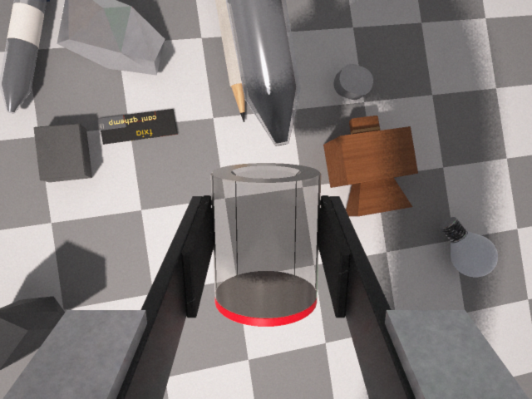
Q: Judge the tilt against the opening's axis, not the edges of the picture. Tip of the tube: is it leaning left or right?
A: Right.
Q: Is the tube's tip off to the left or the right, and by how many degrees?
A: The right, 11°
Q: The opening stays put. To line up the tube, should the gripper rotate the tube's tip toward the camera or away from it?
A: Rotate the tip 4° away from the camera.
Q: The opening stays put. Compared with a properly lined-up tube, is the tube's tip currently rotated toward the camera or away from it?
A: The tip is rotated 4° toward the camera.
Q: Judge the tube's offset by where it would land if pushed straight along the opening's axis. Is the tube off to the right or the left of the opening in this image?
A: The right
